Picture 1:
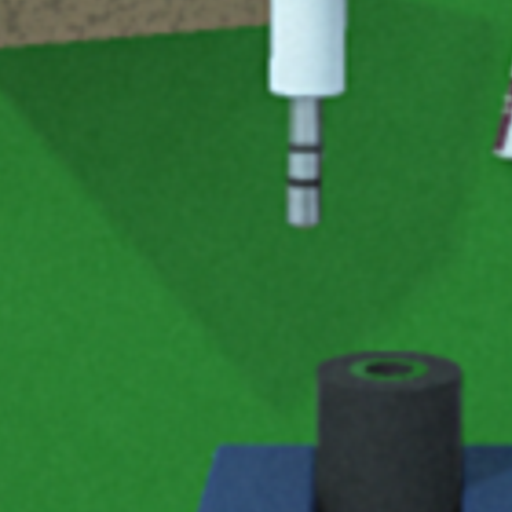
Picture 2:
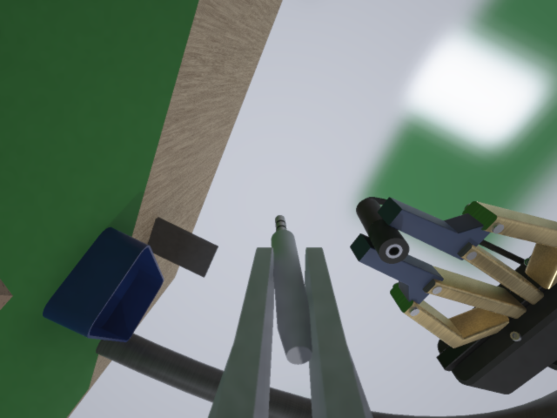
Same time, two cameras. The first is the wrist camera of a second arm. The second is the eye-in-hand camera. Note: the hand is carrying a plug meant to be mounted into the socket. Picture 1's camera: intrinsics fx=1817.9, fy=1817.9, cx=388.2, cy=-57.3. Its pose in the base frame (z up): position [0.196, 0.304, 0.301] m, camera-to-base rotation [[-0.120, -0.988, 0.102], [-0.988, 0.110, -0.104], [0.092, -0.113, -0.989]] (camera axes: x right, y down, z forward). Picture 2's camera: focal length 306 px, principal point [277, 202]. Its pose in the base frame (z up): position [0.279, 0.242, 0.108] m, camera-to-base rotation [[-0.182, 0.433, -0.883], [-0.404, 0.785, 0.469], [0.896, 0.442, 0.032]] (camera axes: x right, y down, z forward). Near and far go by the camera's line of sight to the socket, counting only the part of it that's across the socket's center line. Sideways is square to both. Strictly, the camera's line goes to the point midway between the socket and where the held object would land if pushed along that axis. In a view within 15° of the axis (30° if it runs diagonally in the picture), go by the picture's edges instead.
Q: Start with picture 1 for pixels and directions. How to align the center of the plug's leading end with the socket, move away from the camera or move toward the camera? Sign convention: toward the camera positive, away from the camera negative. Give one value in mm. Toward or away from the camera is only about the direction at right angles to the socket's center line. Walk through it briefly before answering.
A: Picture 1: leading end at [304, 225], socket at [388, 369]
Picture 2: leading end at [279, 218], socket at [394, 251]
Let g be the gap along the axis, d the offset away from picture 1's camera, and s the offset to the right in picture 1
s ≈ -7.4 mm
In picture 1 it looks 14.3 mm out along the axis: 0.96 g + 0.27 d + 0.01 s = 14.3
In picture 2 it looks -27.0 mm out along the axis: 0.62 g - 0.7 d - 0.35 s = -27.0
Solving: g = 2.5 mm, d = 44.5 mm
Answer: +44.5

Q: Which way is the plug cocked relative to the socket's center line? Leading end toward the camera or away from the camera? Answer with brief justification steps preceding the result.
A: If it were straight, the plug would be seen about 79° from end-on
It's seen about 76° from end-on
Its rear end leans 79 - 76 = 3° toward the camera, so its leading end points away from the camera
Answer: away

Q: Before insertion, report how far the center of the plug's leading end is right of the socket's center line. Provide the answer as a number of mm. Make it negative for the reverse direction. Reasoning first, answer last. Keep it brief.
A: Leading end at [304, 225], socket at [388, 369]
Gap along the axis ≈ 2.6 mm
Pushed straight in, it lands at [304, 250]
Its miss has a component of 82.8 px left
Scale that way ≈ 11.14 px/mm
Offset = 82.8 / 11.14 = 7.4 mm
Answer: -7.4
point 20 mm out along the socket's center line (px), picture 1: [388, 112]
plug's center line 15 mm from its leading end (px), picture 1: [307, 79]
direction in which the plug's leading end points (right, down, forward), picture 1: [-0.03, 1.00, 0.09]
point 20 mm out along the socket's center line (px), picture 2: [416, 286]
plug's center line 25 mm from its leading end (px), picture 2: [285, 261]
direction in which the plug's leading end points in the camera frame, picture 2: [-0.06, -0.41, 0.91]
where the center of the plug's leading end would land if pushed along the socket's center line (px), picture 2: [279, 215]

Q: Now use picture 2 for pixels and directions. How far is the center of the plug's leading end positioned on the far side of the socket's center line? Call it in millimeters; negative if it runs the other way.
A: -29.6

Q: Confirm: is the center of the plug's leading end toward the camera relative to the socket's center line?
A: yes
